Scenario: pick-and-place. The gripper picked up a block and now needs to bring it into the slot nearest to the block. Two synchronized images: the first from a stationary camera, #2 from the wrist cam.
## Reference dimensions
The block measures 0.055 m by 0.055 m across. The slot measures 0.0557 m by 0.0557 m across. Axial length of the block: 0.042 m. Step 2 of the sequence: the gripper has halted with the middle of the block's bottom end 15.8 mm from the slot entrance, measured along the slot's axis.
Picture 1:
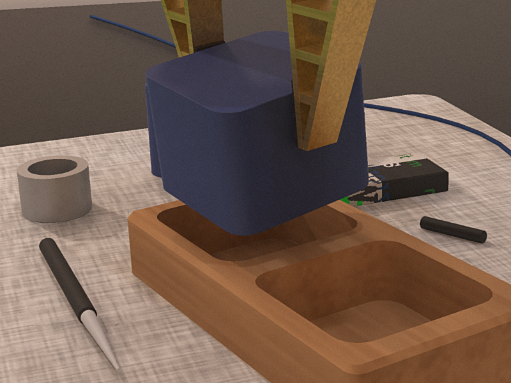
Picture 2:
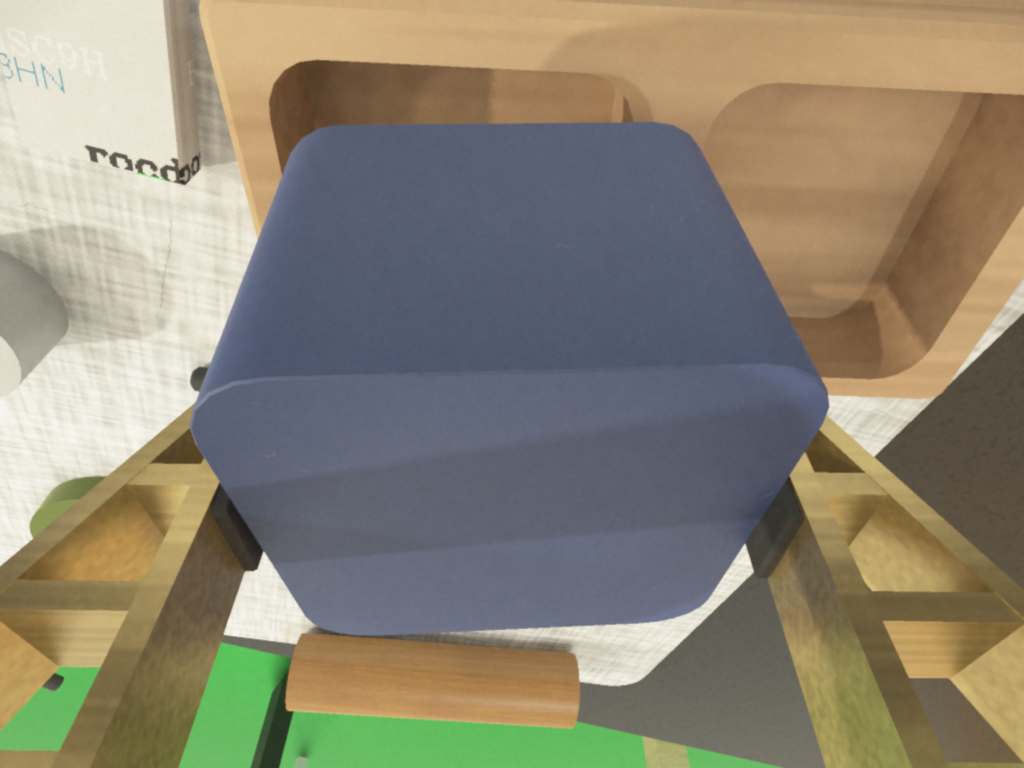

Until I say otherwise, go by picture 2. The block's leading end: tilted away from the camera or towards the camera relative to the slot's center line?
Towards
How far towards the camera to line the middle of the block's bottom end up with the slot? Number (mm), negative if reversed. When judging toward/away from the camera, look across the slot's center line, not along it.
0.1
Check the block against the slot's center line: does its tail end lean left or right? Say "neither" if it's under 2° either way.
Right
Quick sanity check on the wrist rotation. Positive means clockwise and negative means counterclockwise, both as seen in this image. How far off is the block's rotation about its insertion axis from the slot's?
-2°
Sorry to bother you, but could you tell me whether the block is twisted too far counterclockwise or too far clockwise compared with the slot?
Counterclockwise
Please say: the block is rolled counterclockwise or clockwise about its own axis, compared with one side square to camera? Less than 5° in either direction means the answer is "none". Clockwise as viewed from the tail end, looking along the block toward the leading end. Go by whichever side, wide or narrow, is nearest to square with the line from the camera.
none
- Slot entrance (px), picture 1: (255, 219)
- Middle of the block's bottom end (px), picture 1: (264, 183)
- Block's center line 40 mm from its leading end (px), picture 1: (251, 73)
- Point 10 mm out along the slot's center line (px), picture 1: (254, 192)
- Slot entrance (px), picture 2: (454, 241)
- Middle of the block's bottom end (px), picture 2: (498, 296)
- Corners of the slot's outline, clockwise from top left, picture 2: (256, 56), (643, 75), (591, 368), (321, 358)
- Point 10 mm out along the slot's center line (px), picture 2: (450, 271)
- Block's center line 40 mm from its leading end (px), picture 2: (511, 525)
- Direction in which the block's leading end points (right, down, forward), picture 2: [-0.05, -0.75, 0.66]
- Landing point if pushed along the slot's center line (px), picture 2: (500, 246)
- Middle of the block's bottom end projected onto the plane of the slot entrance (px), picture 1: (266, 227)
